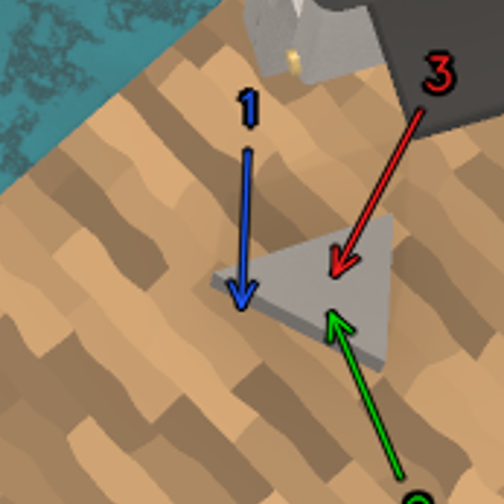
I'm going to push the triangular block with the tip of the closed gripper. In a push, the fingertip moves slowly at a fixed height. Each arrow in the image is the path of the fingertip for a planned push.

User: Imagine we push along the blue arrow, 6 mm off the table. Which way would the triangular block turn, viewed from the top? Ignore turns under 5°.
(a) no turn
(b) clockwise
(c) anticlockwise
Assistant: c
